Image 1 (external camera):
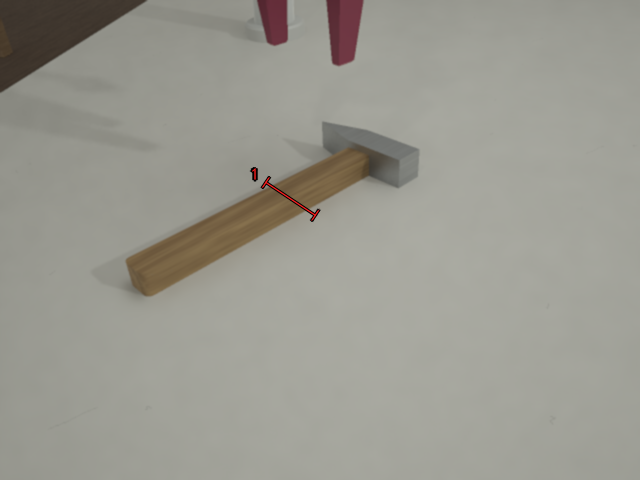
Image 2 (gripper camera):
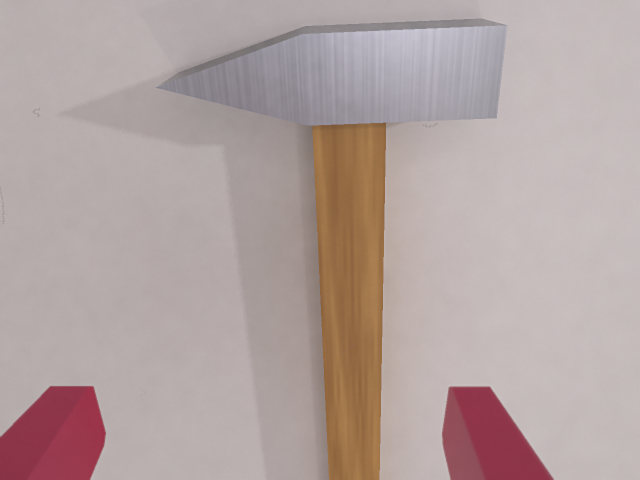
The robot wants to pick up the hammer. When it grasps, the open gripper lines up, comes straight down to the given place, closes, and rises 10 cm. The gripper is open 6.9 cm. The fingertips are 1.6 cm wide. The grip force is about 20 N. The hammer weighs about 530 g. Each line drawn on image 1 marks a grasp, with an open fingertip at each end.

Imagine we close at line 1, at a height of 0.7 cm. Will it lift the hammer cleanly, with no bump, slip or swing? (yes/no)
no
